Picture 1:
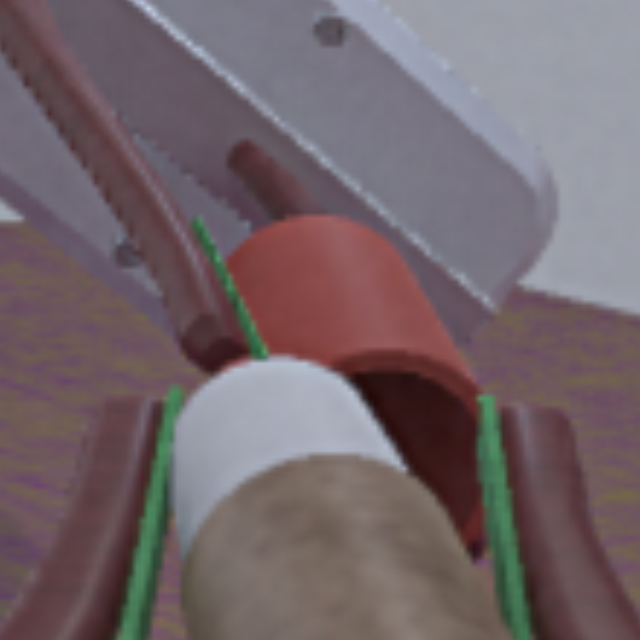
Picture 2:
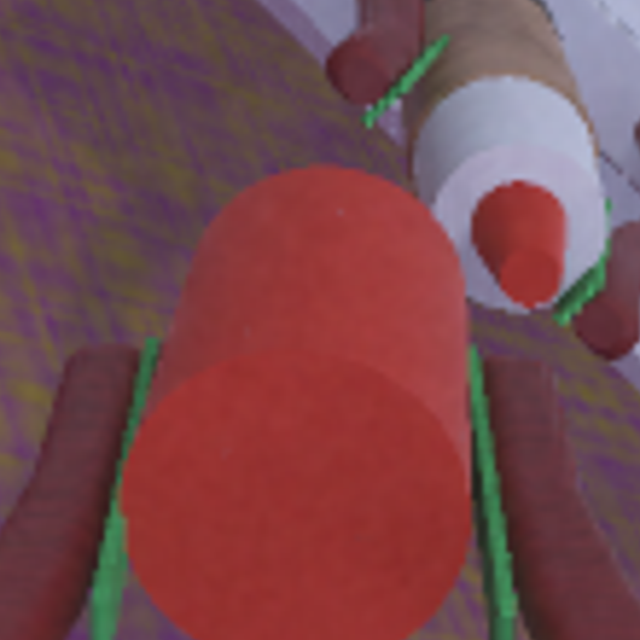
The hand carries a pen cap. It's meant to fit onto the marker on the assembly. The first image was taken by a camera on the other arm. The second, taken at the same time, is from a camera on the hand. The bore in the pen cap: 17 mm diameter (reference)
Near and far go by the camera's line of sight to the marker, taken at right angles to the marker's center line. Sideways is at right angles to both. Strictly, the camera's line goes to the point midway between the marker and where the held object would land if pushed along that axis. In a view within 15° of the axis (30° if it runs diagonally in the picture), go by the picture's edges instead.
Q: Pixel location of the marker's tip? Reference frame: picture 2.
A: (531,278)
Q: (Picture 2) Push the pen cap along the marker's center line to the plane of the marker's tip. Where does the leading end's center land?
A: (326,270)
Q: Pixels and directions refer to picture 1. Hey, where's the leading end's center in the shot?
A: (378,473)
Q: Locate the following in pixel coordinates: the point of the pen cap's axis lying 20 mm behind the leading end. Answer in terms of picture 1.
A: (335,375)
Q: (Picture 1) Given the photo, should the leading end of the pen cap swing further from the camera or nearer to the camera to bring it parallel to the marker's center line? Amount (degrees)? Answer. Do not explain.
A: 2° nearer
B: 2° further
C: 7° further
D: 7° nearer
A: B
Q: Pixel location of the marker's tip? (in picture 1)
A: (245,388)
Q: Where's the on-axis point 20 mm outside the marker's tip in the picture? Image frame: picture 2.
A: (557,388)
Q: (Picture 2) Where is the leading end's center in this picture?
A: (326,298)
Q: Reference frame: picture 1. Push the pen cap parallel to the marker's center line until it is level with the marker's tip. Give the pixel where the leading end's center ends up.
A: (394,506)
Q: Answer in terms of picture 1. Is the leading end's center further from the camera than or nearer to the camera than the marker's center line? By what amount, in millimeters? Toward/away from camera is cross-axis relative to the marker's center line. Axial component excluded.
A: further, 14 mm
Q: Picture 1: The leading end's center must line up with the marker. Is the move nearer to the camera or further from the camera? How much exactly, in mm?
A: nearer, 14 mm
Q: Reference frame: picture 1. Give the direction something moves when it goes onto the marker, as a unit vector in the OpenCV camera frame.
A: [0.20, 0.31, -0.93]
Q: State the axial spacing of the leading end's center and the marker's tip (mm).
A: 5 mm
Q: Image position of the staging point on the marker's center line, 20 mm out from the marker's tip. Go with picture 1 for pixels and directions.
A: (205,287)
